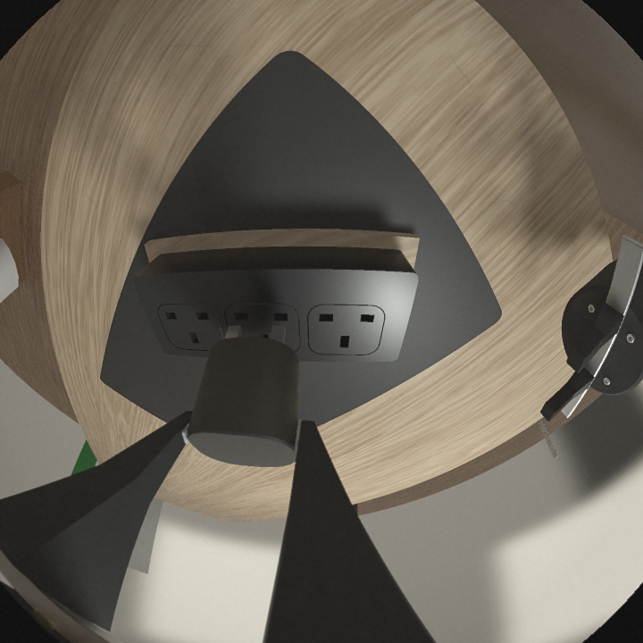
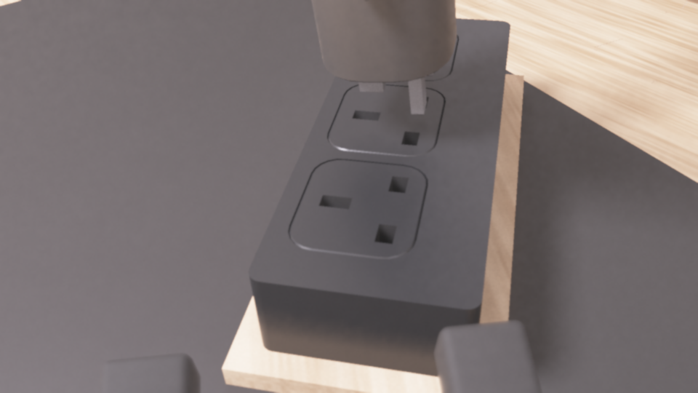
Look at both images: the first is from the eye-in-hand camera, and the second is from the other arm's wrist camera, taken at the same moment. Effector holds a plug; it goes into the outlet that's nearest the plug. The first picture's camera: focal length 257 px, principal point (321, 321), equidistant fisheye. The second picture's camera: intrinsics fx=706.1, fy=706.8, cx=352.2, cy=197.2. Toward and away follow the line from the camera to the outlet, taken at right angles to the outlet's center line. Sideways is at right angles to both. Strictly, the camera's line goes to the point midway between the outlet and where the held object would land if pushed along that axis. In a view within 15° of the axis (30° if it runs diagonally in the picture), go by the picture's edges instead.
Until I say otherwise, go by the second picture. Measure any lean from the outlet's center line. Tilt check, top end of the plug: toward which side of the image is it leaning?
Left
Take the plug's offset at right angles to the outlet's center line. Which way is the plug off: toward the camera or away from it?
Toward the camera, 1.4 mm.
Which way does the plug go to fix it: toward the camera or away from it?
Away from the camera, 1.4 mm.
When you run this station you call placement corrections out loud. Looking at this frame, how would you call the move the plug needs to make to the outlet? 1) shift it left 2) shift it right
1
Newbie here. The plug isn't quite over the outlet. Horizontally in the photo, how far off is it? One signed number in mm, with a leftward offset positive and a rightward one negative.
-2.5 mm
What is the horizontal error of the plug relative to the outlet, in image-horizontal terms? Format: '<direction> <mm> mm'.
right 2.5 mm
